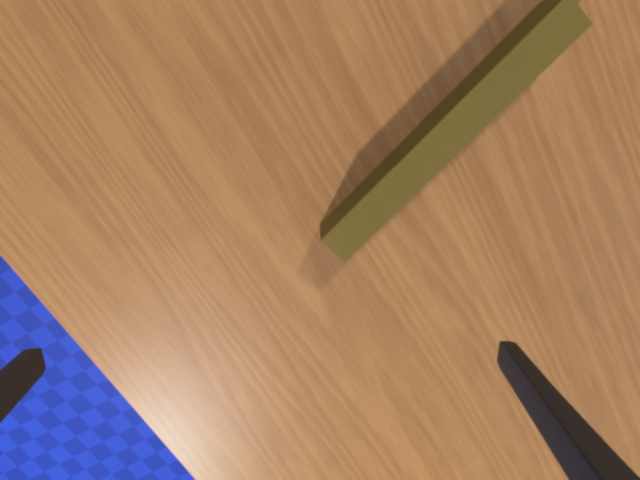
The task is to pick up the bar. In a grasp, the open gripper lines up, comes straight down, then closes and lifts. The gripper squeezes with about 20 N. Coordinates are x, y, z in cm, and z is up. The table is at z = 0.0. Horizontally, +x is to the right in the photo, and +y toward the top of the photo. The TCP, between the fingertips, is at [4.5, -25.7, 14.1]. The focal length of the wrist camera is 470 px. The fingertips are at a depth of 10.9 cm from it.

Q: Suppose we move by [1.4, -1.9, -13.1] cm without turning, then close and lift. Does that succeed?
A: No.

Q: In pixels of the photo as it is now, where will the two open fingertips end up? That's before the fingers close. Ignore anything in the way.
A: [218, 240] and [425, 238]

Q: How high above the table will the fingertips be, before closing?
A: 1.0 cm

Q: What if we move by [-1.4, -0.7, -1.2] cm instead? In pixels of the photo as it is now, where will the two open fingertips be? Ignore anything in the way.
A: [20, 353] and [424, 347]

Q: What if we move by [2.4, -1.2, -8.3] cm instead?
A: [218, 266] and [476, 263]

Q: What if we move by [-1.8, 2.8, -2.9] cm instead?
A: [10, 207] and [403, 202]

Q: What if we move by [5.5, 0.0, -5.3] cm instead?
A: [291, 265] and [599, 262]

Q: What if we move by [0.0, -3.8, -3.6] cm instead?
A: [125, 393] and [443, 388]

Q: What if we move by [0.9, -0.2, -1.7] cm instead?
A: [114, 328] and [506, 322]
